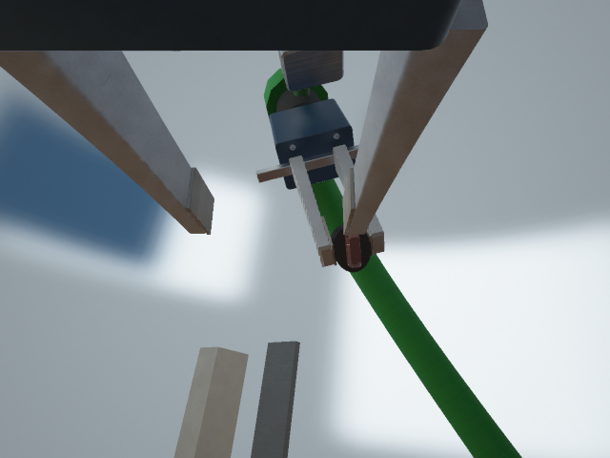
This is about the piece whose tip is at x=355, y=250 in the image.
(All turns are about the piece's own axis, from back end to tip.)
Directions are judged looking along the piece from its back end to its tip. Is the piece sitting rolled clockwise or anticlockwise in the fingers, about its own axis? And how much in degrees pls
Anticlockwise, 9.4 deg

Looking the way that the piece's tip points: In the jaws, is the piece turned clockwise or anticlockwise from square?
Anticlockwise
